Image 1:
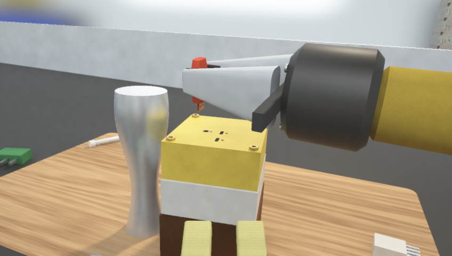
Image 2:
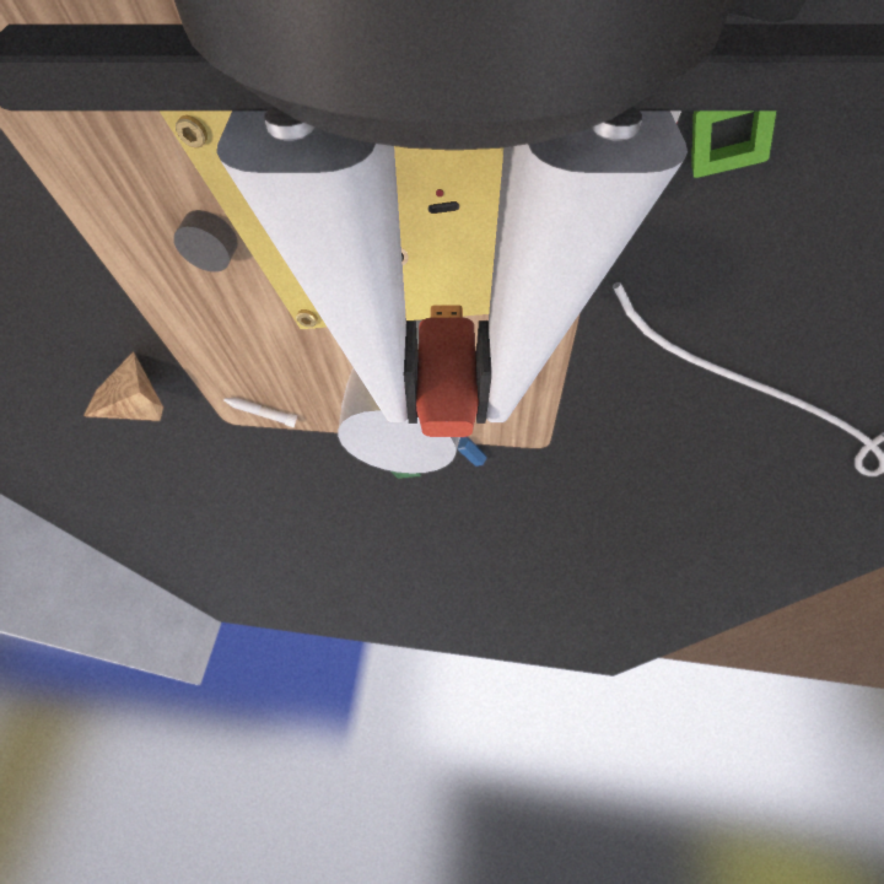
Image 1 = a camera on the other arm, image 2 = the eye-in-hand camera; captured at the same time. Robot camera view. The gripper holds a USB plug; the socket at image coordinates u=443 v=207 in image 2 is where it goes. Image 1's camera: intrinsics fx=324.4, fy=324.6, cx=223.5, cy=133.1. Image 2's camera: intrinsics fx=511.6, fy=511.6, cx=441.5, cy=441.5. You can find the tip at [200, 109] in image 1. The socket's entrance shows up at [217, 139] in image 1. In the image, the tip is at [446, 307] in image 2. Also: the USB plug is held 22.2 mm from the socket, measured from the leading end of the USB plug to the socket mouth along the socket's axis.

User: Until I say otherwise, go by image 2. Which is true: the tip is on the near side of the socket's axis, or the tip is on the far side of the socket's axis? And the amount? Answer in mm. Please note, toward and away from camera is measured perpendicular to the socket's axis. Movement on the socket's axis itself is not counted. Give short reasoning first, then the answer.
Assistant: Image 2: tip at [446, 307], socket at [443, 207]
Image 1: tip at [200, 109], socket at [217, 139]
Let g be the gap along the axis, d the offset away from image 2's camera, and s the offset to the right in image 2
s ≈ 5.5 mm
In image 2 it looks 22.7 mm out along the axis: 0.57 g + 0.82 d - 0.03 s = 22.7
In image 1 it looks 21.6 mm out along the axis: 0.94 g + 0.19 d - 0.28 s = 21.6
Solving: g = 22.1 mm, d = 12.5 mm
=> Far side, 12.5 mm
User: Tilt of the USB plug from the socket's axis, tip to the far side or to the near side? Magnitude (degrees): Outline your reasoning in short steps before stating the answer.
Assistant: Tip at [446, 307]
30 mm back along its center line: [447, 401]
If it were straight, that would be at [430, 402]
The difference has a component of 3.0 px to the near side
At about 2.55 px/mm, that's 3.0 / 2.55 = 1.2 mm
Its rear end leans asin(1.2 / 30) = 2° that way, so its tip points to the far side
=> Far side, 2°
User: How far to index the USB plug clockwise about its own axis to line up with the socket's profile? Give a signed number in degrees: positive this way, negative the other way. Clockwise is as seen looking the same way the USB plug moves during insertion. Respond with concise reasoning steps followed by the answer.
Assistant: Across its tip, its midline runs from [430, 307] to [462, 307]
Matched to the socket, that would run from [431, 310] to [462, 305]
So it's rolled about 13° clockwise
=> -13
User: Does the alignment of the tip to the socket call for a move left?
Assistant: Yes
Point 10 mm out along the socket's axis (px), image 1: [217, 127]
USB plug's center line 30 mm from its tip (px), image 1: [199, 69]
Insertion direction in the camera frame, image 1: [-0.05, 0.95, 0.32]
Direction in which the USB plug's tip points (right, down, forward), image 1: [-0.01, 0.90, 0.43]
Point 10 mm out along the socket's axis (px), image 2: [438, 232]
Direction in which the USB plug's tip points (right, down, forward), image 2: [0.00, -0.85, 0.53]
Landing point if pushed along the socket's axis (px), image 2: [456, 251]
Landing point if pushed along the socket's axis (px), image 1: [199, 137]
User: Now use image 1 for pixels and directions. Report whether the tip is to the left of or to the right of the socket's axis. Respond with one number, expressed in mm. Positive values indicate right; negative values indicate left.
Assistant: -13.3
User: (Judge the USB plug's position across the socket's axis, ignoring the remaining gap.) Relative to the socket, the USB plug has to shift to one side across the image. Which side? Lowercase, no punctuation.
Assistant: right
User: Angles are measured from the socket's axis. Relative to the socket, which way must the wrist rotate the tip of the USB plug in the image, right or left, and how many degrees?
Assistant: Left, 2 degrees
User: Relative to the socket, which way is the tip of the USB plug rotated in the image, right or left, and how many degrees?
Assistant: Right, 2 degrees
